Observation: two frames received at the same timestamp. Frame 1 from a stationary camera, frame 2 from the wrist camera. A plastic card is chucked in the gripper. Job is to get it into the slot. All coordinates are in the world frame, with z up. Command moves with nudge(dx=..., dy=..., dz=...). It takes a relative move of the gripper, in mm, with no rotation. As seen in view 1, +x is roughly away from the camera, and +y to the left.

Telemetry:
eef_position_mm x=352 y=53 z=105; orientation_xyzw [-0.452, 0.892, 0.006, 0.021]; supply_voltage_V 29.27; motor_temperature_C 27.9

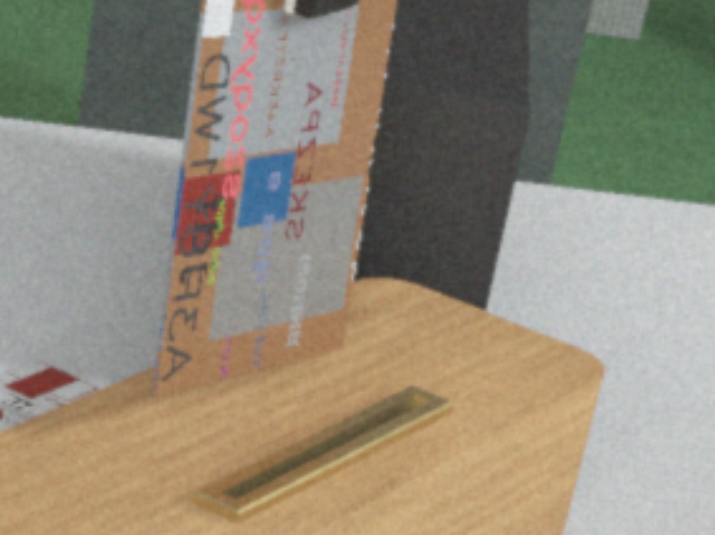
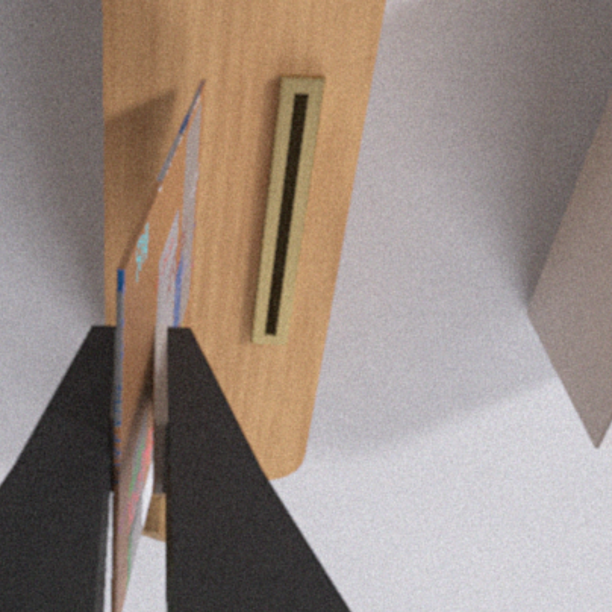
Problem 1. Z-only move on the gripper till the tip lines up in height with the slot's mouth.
nudge(dx=0, dy=0, dz=-4)
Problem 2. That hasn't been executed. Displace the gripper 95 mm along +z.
nudge(dx=0, dy=0, dz=95)
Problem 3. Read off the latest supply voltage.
29.27 V
